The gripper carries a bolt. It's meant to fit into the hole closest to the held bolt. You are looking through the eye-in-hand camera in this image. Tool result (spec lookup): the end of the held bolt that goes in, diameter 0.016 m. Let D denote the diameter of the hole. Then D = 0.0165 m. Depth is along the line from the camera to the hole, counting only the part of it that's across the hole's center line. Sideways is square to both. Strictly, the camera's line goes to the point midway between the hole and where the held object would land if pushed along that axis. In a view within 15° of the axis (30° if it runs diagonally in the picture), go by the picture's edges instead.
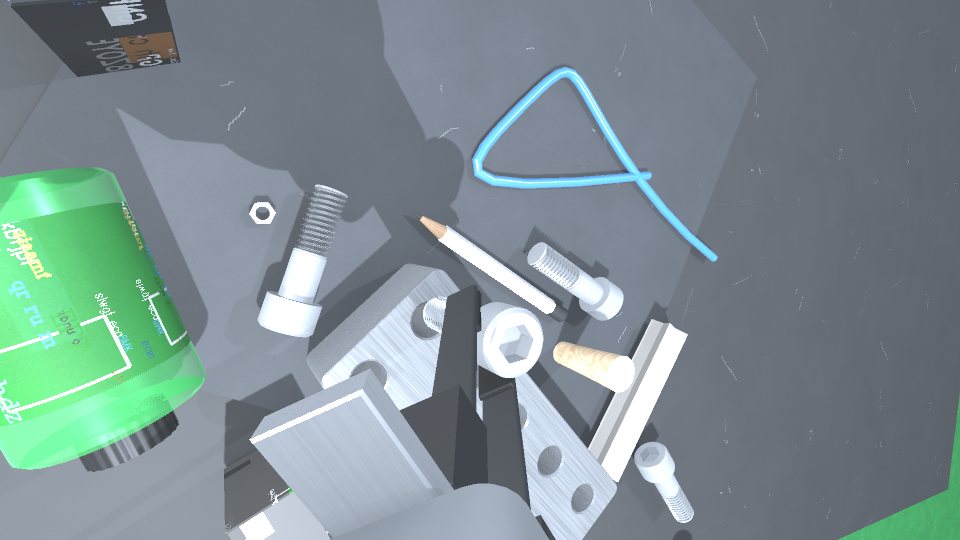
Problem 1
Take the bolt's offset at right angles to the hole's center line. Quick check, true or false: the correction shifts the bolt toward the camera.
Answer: True
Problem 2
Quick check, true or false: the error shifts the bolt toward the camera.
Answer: False
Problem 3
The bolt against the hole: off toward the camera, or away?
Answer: away
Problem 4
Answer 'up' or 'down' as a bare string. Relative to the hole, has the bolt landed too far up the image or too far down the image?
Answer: up
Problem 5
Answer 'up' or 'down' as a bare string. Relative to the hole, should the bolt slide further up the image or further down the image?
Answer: down
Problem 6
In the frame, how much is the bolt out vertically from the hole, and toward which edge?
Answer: 5.0 mm, toward the top edge
